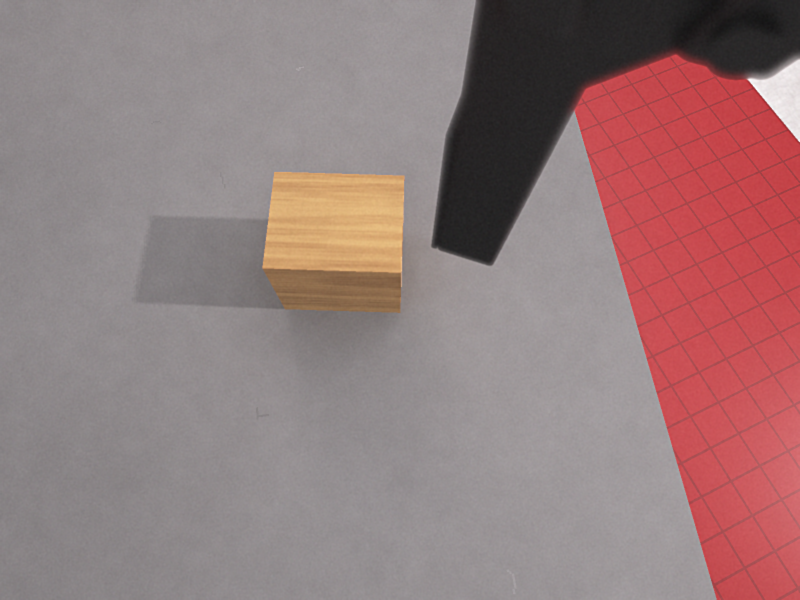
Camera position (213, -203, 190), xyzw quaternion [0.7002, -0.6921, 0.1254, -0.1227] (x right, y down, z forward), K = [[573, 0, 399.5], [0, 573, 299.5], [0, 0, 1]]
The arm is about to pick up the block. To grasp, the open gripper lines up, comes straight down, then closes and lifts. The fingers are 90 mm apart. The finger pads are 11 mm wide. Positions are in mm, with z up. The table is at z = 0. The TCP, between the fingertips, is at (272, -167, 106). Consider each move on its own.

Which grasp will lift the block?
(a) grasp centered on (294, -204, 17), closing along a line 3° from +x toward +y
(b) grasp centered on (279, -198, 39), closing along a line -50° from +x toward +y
(a)

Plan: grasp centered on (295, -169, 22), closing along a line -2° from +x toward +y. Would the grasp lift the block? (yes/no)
yes

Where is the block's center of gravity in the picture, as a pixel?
(341, 246)
